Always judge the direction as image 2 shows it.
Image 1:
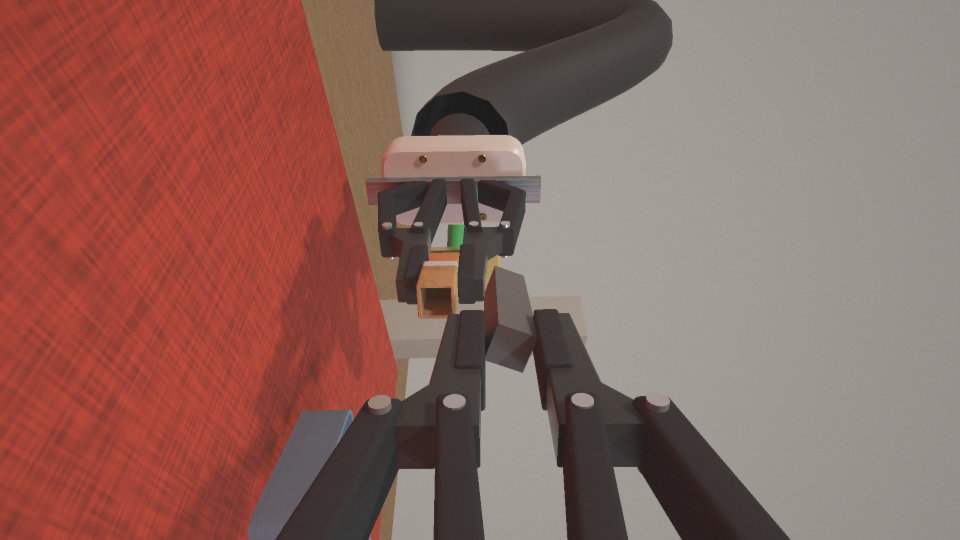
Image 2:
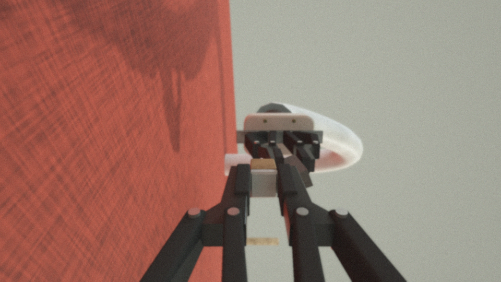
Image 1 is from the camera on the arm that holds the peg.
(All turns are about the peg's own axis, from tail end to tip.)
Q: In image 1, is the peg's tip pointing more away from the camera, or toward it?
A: Away
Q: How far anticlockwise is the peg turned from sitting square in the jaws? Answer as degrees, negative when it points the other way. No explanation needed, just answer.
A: +21
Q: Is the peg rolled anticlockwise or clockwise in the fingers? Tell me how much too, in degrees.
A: 21° anticlockwise
